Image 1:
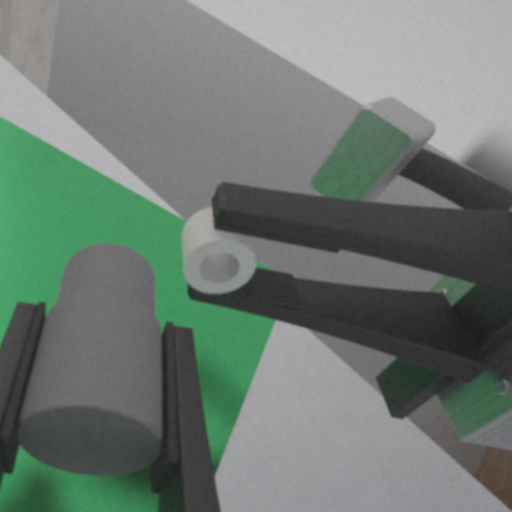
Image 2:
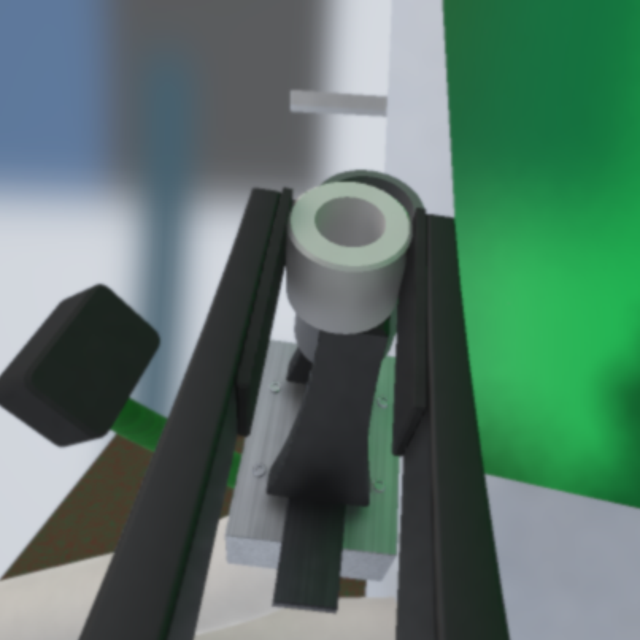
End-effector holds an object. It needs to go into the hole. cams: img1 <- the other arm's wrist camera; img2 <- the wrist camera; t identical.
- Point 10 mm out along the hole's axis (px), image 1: (111, 260)
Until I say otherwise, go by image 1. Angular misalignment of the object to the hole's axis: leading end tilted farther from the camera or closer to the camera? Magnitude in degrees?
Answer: 2 degrees farther
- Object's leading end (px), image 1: (219, 268)
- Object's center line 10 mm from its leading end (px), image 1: (216, 248)
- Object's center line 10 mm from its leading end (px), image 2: (346, 251)
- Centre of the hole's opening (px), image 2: (369, 205)
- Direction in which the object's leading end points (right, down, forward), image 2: [-0.10, 0.71, 0.70]
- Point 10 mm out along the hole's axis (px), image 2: (376, 174)
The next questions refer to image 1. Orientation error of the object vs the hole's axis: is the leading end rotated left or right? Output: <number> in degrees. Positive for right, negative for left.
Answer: 0
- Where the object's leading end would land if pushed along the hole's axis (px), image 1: (221, 286)
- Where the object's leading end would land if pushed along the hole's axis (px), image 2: (337, 312)
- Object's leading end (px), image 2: (342, 286)
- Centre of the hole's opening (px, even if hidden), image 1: (109, 280)
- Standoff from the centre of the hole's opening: 8 mm
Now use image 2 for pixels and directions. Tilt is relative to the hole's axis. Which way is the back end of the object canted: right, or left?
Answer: It's canted left.
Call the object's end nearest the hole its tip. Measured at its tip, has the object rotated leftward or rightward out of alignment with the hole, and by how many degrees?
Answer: Rightward, 2°
